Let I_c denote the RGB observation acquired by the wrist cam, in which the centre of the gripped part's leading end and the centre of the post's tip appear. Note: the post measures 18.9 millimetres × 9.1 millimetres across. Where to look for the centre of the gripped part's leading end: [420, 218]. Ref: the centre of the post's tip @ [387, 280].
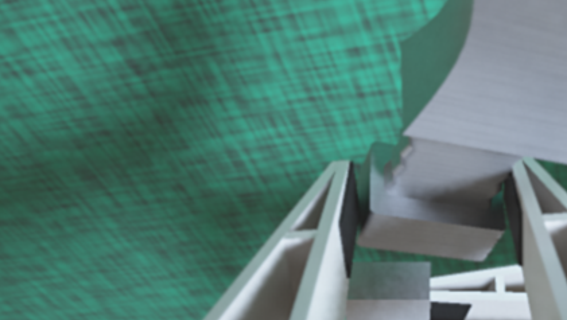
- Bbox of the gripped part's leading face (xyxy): [355, 175, 484, 262]
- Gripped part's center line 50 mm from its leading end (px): [516, 43]
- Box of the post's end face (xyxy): [342, 262, 430, 299]
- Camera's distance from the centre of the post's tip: 15.0 cm
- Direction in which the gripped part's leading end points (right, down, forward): [-0.33, 0.60, 0.73]
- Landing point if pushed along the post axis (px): [419, 253]
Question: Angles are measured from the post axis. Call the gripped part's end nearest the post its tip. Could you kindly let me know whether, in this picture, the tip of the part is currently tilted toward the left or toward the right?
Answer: The tip is tilted toward the left.
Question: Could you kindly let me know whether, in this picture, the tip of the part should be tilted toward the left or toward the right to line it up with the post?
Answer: The tip should be tilted toward the right.
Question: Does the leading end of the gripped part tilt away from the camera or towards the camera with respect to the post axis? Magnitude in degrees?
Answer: Towards, 2°
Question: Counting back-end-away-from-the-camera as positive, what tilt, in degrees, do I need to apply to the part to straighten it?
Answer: -2 degrees
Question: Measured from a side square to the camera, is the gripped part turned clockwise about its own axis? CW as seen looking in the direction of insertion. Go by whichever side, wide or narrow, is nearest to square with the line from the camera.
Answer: No
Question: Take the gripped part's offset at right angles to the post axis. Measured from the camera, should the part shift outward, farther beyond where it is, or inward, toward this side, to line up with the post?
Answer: Inward
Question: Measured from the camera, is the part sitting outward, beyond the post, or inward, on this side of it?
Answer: Outward
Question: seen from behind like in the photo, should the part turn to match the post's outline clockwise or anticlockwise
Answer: clockwise
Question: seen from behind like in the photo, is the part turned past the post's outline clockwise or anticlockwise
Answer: anticlockwise
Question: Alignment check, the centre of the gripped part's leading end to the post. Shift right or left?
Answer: Left
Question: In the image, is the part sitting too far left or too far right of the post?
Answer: Right
